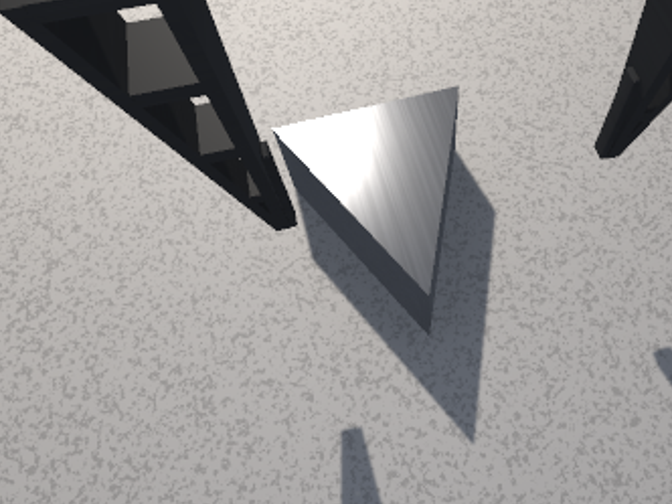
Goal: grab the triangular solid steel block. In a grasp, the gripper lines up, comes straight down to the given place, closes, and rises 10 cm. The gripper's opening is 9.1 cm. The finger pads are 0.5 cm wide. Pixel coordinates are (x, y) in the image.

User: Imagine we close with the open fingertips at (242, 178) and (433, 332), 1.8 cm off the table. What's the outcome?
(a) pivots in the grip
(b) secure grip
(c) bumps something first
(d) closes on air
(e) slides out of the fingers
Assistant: e
